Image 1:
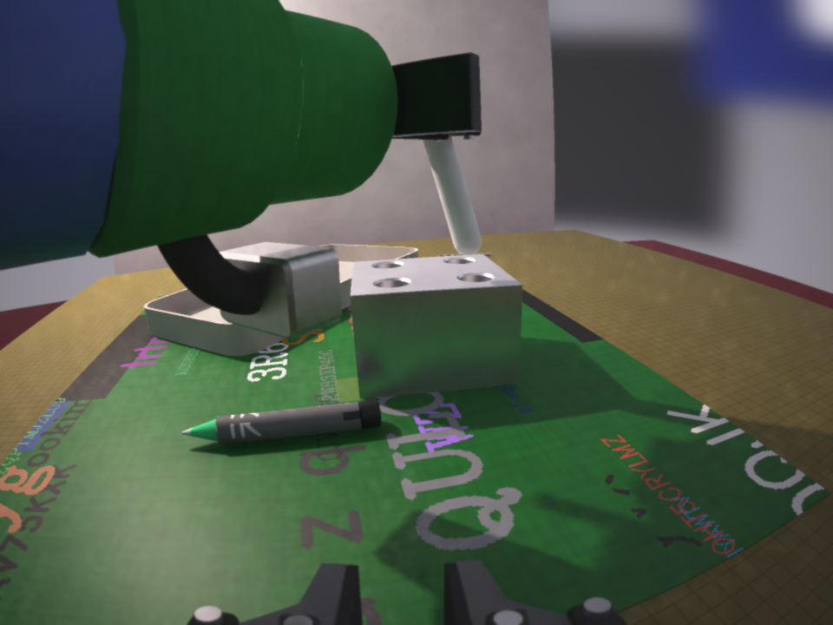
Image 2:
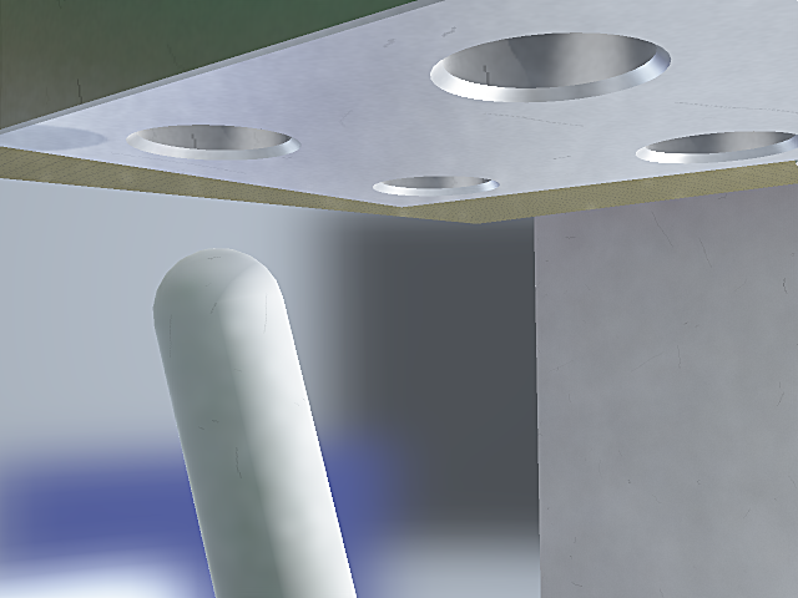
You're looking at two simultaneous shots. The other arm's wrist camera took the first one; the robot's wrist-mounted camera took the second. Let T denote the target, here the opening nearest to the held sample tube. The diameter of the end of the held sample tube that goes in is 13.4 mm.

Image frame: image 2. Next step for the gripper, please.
Tilt the held sample tube's rear end 12 degrees left and 8 degrees to the far side, pivoting on its leading end. Shift the held sample tube 4.8 mm to the far side. Then slide it straight in.
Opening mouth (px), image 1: (475, 277)
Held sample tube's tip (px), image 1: (471, 254)
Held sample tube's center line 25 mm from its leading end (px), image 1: (456, 204)
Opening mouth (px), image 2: (215, 144)
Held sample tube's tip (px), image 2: (205, 252)
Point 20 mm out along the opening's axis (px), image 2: (216, 325)
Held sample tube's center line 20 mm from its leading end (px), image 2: (249, 439)
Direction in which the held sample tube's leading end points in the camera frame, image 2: [-0.25, -0.96, 0.11]
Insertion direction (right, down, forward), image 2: [-0.01, -1.00, 0.02]
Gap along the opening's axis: 12.3 mm
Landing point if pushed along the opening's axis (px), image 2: (204, 134)
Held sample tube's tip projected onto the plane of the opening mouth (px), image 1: (471, 279)
